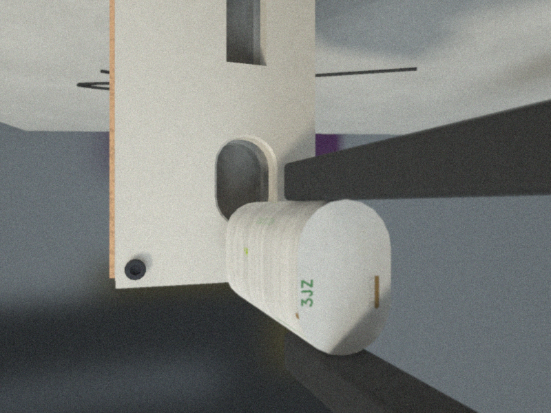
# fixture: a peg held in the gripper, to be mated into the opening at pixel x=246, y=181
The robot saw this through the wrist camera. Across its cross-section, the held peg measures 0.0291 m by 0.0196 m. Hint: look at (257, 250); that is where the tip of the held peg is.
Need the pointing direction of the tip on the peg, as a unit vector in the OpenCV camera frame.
[-0.34, 0.00, 0.94]
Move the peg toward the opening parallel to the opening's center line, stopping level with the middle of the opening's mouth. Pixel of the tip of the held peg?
(244, 246)
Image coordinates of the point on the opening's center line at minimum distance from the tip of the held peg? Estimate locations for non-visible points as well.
(260, 179)
